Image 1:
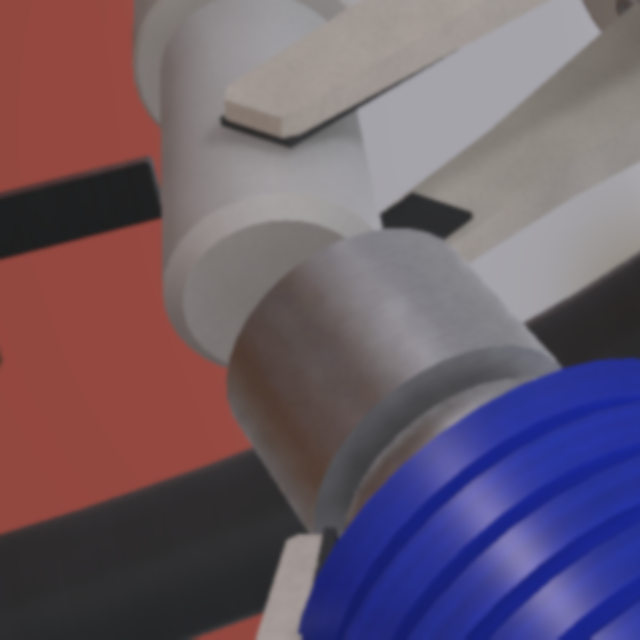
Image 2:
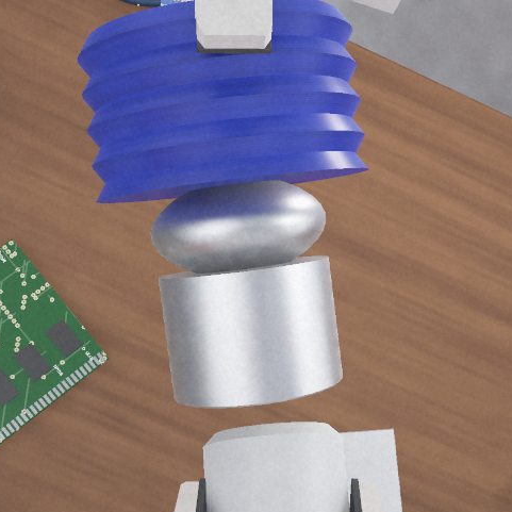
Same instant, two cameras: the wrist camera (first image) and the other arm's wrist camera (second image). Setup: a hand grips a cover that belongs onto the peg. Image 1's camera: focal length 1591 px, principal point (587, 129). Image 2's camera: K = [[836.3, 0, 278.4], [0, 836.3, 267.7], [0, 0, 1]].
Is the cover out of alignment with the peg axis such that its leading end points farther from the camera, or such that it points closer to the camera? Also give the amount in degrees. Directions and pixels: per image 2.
Farther, 20.4°
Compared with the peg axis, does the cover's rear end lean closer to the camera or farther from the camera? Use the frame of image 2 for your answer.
Closer
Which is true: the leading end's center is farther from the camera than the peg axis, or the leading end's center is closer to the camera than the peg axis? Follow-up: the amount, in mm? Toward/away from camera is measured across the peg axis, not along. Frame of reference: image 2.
Closer, 7 mm
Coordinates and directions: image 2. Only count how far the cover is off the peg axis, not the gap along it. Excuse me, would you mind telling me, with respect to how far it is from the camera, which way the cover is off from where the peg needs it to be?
Too near the camera
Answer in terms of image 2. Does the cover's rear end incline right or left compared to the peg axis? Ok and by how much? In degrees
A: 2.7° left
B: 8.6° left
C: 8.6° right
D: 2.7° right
A
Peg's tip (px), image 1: (280, 298)
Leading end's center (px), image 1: (353, 342)
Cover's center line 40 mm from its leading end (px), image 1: (563, 613)
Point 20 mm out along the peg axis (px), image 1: (294, 425)
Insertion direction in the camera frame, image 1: [-0.23, -0.52, 0.83]
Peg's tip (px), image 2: (271, 430)
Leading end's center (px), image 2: (258, 387)
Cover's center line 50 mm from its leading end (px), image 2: (221, 86)
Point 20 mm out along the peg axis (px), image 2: (262, 318)
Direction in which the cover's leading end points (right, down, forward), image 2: [0.12, 0.99, 0.06]
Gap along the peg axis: 7 mm
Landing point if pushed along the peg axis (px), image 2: (261, 426)
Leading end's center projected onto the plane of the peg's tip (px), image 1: (347, 304)
